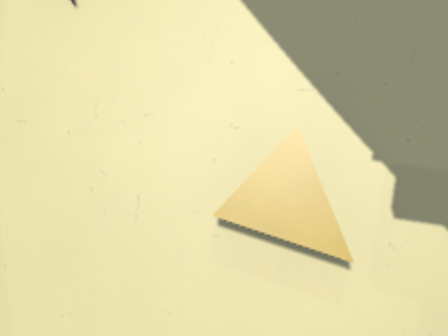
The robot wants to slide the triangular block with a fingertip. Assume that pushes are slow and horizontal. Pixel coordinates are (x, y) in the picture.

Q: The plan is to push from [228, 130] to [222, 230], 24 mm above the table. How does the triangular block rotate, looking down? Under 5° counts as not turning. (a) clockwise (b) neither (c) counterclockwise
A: c
